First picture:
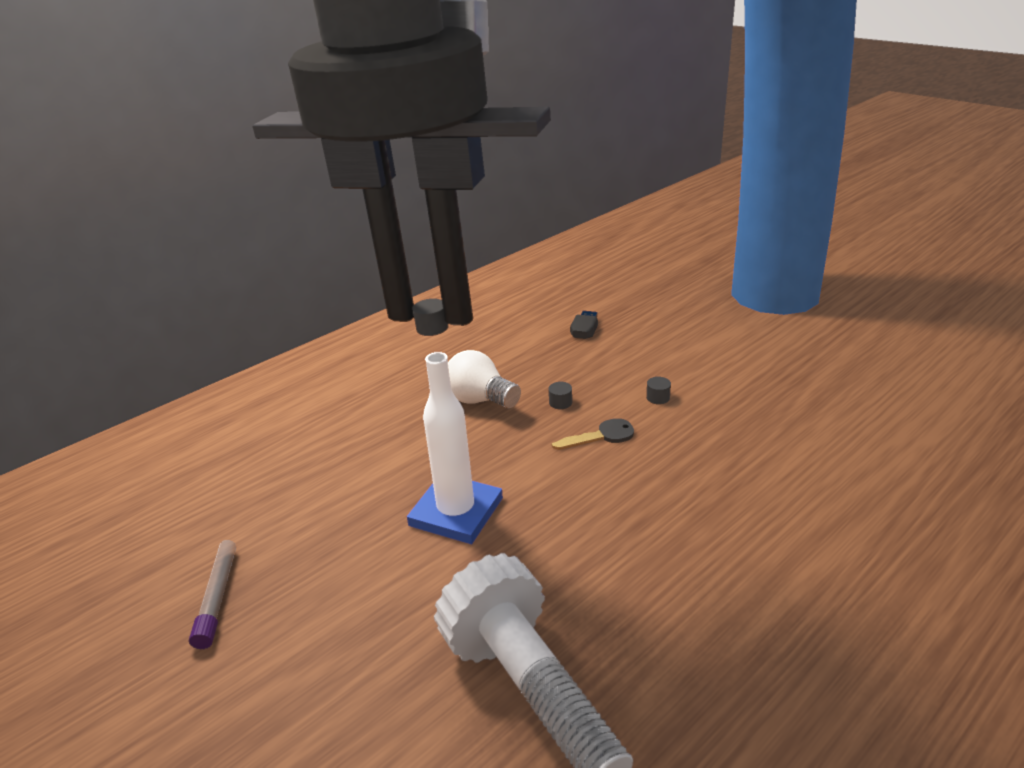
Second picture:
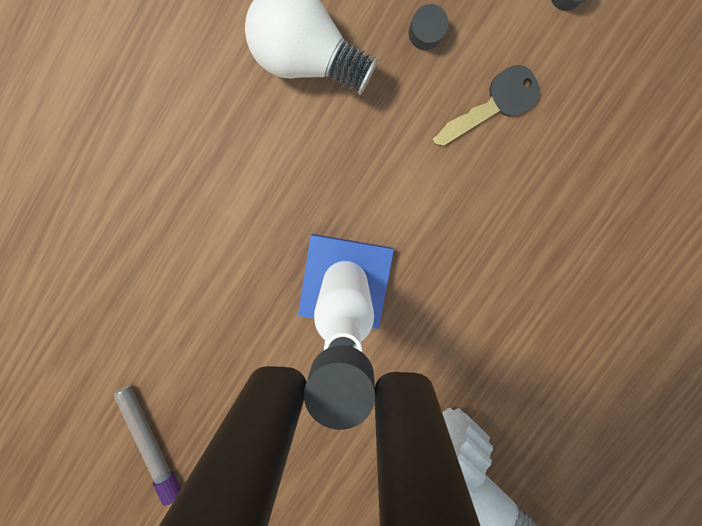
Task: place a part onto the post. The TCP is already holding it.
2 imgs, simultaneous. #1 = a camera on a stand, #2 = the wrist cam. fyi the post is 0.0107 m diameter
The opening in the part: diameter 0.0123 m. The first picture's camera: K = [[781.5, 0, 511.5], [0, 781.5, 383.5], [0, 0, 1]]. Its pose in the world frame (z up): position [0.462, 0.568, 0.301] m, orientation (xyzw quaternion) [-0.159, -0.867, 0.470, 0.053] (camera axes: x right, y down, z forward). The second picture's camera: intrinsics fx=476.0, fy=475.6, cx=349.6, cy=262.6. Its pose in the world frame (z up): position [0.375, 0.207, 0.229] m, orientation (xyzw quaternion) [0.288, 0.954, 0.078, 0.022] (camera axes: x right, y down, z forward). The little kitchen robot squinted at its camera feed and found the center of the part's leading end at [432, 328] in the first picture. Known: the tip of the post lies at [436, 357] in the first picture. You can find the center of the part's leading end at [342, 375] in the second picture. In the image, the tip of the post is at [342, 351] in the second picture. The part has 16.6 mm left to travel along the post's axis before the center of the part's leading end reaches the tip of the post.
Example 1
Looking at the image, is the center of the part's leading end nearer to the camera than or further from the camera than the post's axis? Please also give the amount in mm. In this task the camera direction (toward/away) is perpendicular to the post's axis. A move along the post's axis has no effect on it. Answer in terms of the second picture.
further, 0.1 mm
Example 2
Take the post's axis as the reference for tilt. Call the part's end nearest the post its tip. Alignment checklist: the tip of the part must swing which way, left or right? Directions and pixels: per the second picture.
left
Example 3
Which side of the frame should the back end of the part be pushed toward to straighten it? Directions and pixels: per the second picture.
Right
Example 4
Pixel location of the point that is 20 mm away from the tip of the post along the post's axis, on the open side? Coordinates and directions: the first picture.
[431, 322]
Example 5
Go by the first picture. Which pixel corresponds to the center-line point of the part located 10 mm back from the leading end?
[429, 309]
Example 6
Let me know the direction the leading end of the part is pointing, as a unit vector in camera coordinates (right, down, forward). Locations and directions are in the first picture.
[0.09, 0.84, 0.54]
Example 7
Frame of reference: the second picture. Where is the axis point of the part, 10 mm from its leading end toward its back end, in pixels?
[339, 392]
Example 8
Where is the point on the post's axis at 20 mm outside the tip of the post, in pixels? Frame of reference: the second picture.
[341, 380]
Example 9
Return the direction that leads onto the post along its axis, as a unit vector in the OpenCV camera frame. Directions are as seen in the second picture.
[0.00, -0.16, 0.99]
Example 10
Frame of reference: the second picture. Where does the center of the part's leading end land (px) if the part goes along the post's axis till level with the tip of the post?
[342, 352]
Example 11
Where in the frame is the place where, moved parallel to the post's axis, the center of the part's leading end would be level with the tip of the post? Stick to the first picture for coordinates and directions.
[436, 357]
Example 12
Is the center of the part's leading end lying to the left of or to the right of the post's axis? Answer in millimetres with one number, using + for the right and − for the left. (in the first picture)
0.0
